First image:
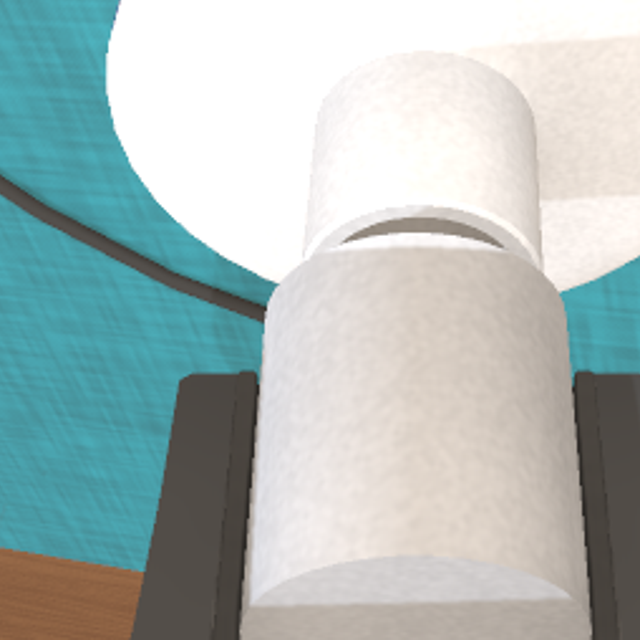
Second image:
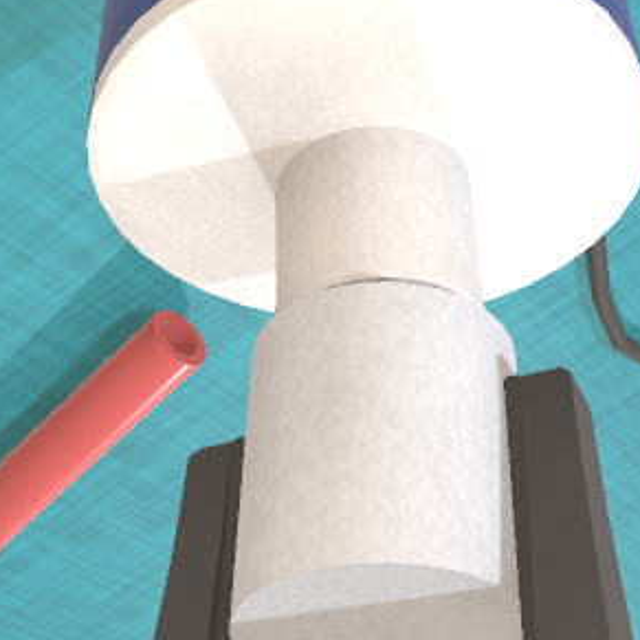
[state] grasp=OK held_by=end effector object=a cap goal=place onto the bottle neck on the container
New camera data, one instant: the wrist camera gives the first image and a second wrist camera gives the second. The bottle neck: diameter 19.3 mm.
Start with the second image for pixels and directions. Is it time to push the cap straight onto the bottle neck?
No. Swing the cap's tail end 3° to the right and 3° away from the viewer, pivoting on its leading end. Shift the cap 0.9 mm away from the viewer. Then push it straight on.
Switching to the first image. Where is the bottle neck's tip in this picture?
(421, 284)
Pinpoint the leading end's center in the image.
(415, 322)
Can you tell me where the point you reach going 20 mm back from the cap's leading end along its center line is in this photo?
(415, 567)
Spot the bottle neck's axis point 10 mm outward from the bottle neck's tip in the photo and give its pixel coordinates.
(419, 390)
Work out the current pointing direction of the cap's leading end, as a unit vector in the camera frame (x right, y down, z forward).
[0.00, -0.71, 0.71]
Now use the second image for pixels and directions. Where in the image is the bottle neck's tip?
(381, 335)
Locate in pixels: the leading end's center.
(383, 360)
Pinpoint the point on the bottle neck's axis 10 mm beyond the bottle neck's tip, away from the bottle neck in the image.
(386, 435)
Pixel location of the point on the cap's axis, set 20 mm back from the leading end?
(383, 573)
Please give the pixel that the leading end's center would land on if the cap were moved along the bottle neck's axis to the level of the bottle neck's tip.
(382, 330)
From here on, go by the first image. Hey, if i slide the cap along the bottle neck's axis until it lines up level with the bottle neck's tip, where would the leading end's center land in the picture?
(416, 290)
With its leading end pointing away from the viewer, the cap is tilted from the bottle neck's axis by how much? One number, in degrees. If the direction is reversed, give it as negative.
-4
